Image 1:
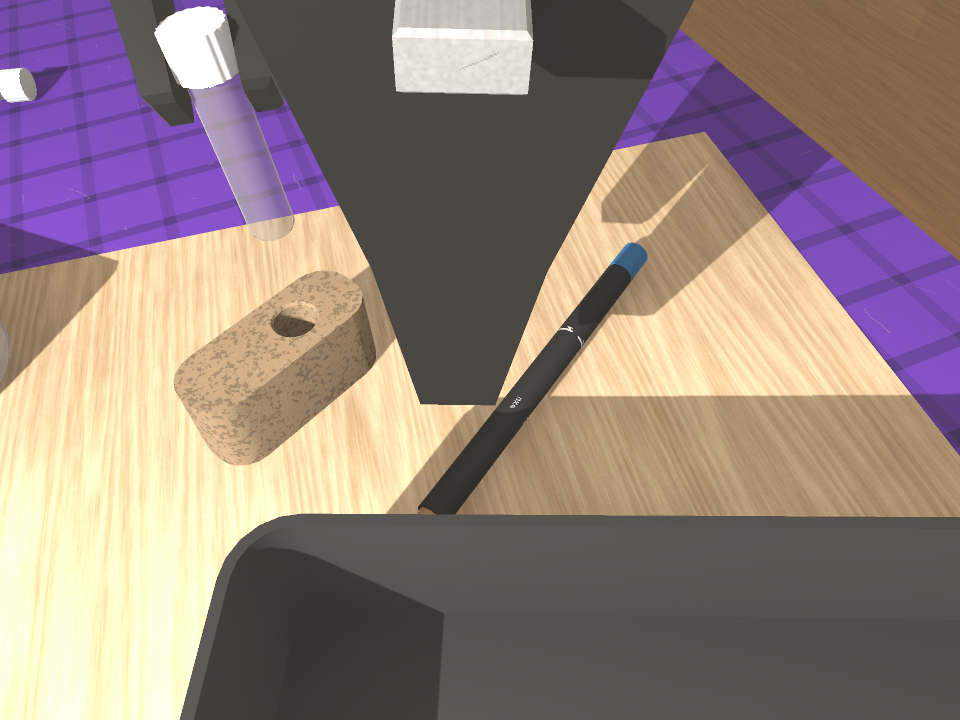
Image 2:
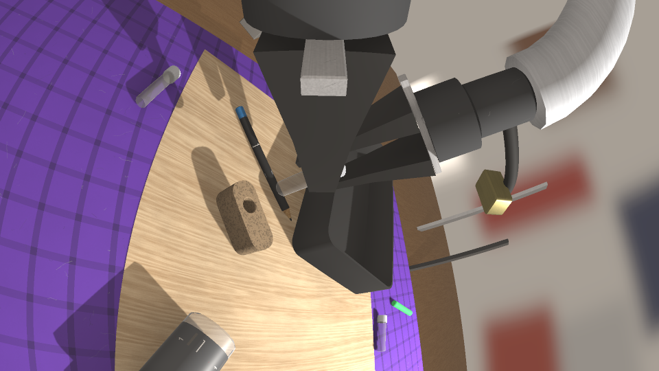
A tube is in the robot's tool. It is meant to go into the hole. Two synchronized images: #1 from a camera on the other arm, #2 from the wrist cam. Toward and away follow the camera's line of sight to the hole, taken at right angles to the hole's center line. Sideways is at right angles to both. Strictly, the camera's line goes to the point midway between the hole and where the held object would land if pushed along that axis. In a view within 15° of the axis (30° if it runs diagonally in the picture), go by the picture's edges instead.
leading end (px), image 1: (273, 227)
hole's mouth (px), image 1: (294, 319)
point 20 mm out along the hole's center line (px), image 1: (277, 268)
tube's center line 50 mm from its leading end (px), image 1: (195, 38)
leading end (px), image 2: (281, 188)
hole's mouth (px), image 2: (249, 204)
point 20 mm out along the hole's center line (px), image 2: (265, 197)
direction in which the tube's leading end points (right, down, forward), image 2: [-0.79, 0.28, 0.55]
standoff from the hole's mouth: 35 mm
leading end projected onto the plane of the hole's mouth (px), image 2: (251, 202)
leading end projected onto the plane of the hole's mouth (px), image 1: (305, 321)
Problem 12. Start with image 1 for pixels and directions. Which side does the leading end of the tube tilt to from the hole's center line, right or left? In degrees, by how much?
right, 3°
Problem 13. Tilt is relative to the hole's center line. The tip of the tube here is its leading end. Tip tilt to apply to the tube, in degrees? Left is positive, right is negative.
+3°
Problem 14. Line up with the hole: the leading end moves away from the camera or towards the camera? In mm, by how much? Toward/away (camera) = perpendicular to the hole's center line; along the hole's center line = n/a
away, 2 mm
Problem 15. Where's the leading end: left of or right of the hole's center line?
right
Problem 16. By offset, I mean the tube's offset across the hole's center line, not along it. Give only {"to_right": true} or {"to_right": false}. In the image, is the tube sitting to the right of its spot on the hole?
{"to_right": true}
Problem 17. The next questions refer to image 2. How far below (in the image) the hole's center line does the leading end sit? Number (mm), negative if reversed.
-1
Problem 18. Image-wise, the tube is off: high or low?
High
